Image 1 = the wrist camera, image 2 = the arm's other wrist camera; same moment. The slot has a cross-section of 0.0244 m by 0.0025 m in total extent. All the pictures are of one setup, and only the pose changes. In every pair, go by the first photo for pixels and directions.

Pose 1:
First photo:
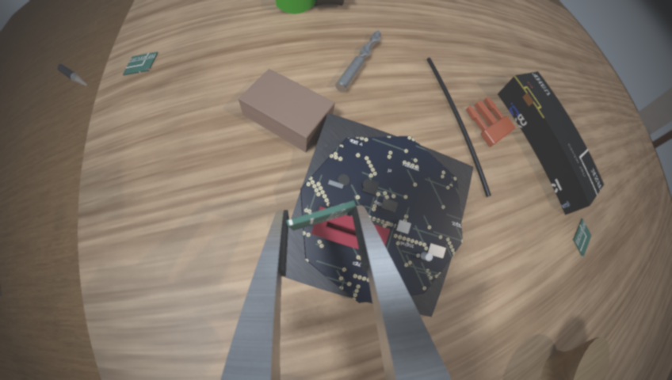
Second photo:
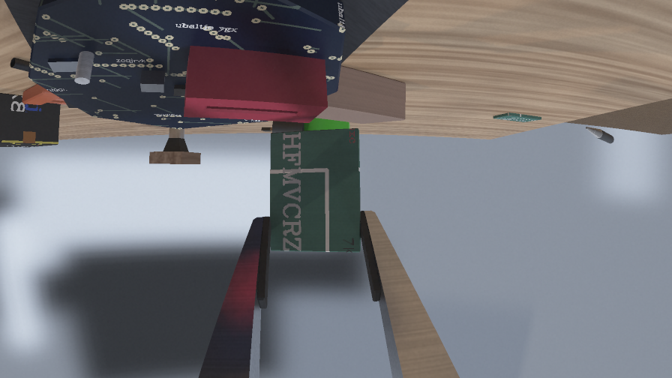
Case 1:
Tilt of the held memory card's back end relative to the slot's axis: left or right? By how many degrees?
2.7 degrees right
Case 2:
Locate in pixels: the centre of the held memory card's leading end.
(318,221)

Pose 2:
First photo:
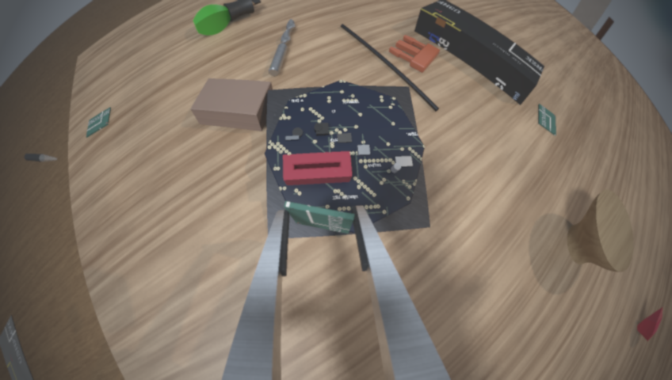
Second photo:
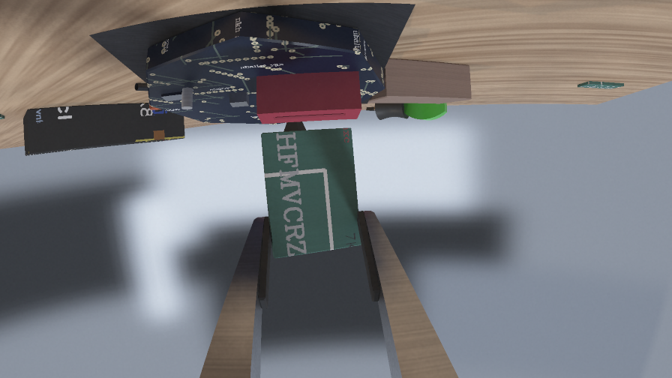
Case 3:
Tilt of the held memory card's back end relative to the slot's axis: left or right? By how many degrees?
2.4 degrees left
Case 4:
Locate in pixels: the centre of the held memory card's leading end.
(322,226)

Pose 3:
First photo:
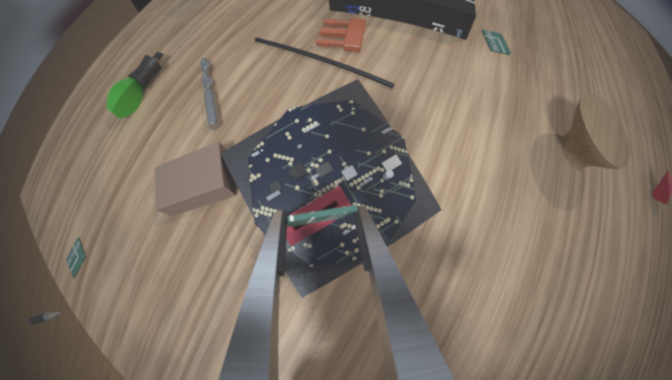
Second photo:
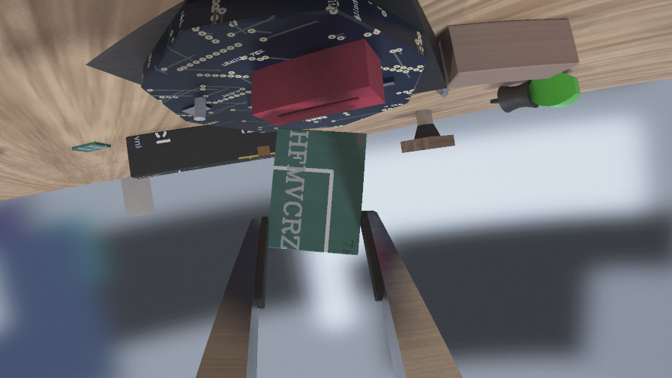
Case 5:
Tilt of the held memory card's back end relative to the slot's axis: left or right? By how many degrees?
7.6 degrees right
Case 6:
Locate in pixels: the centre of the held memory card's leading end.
(313,220)
